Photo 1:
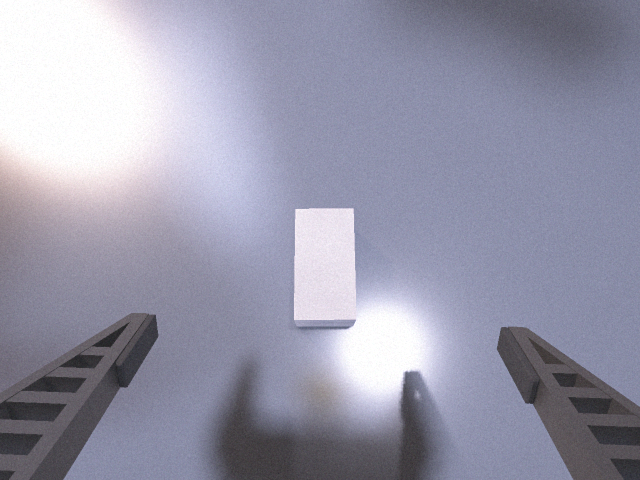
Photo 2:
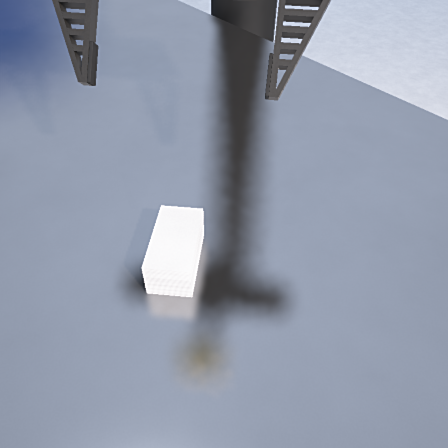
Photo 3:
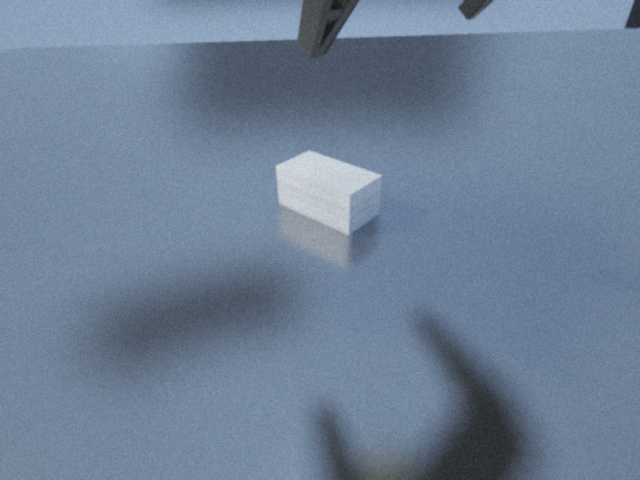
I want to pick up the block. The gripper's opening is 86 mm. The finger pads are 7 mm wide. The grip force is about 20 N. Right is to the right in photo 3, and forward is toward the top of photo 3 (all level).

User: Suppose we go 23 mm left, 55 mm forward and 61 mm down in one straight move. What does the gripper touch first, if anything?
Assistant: Nothing
